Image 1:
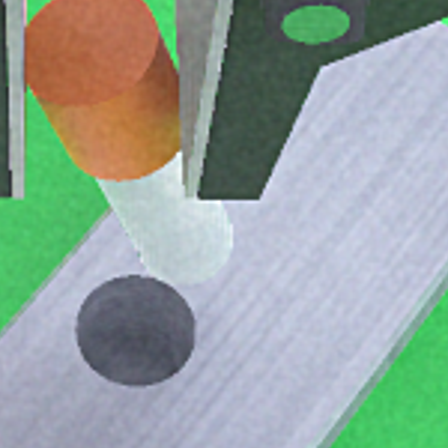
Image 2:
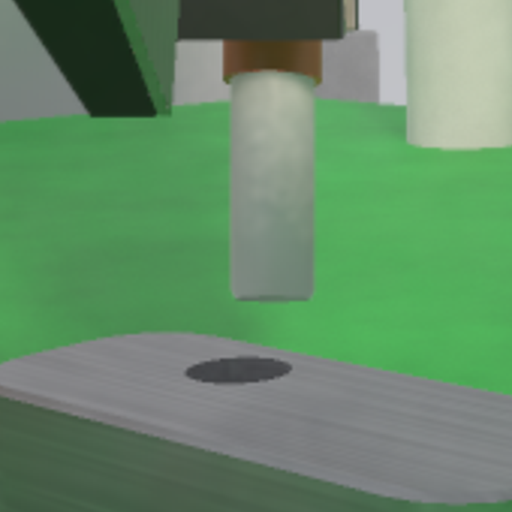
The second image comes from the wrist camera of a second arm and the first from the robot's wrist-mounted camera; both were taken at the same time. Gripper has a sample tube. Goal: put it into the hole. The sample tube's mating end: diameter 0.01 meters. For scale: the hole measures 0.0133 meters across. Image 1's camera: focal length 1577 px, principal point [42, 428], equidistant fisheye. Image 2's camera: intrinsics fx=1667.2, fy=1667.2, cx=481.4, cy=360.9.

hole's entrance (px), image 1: [135, 330]
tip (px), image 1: [188, 245]
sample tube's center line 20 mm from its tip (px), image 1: [143, 156]
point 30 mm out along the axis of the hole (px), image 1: [153, 202]
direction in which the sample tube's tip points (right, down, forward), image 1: [0.29, 0.32, 0.90]
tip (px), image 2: [273, 299]
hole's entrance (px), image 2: [238, 370]
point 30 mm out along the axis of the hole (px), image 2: [227, 127]
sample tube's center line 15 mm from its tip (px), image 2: [272, 174]
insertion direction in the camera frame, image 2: [0.01, 0.97, 0.24]
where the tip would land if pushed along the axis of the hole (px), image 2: [276, 380]
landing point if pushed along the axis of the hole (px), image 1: [180, 285]
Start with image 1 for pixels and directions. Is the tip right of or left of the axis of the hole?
right
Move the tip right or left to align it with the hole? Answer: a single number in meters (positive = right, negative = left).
-0.0040
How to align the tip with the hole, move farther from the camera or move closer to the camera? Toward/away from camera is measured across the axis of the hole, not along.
closer
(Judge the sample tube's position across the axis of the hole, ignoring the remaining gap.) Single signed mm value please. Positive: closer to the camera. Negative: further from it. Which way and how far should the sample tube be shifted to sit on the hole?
6.2
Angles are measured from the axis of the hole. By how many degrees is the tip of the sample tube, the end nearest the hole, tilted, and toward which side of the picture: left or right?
17° to the right
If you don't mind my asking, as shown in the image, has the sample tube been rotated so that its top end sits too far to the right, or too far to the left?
Its top end sits 17° too far to the left.
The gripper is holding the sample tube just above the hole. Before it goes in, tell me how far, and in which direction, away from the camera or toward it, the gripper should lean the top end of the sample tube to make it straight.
3 degrees, away from the camera
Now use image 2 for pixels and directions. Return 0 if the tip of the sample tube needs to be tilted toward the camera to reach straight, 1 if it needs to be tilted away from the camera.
1
